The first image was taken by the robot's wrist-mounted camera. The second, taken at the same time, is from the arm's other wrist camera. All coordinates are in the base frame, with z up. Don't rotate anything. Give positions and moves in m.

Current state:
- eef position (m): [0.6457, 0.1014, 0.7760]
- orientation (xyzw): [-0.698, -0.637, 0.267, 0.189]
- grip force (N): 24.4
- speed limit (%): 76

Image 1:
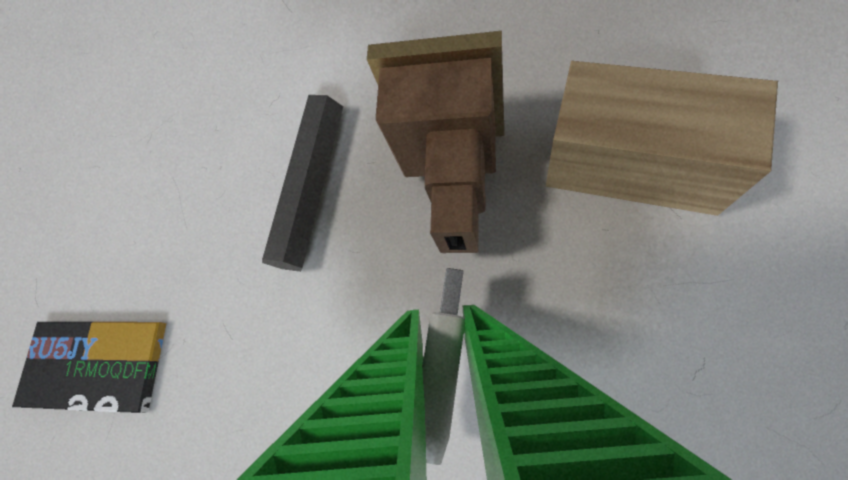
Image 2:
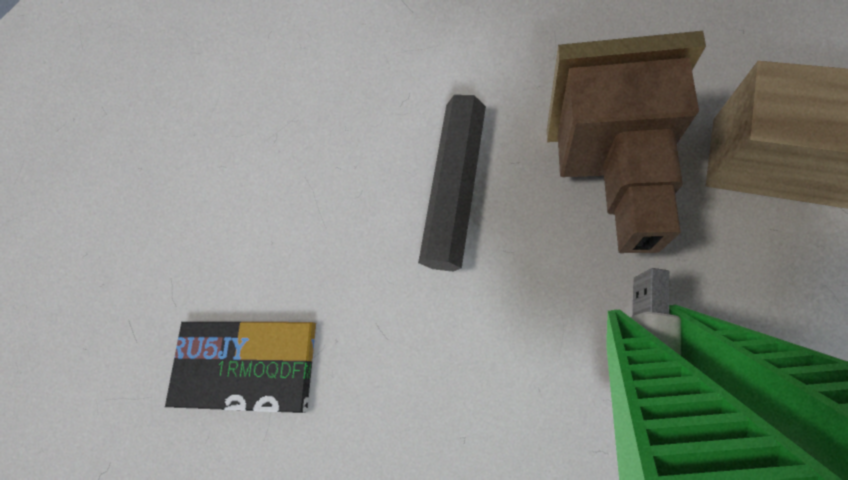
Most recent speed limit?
76%
